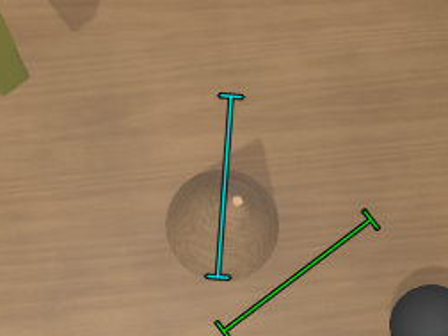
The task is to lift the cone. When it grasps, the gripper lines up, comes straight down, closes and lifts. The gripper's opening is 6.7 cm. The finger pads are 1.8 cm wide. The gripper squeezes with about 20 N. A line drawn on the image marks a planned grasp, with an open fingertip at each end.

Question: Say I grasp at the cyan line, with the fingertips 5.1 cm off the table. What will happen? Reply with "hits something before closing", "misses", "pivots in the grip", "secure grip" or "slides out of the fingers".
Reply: secure grip
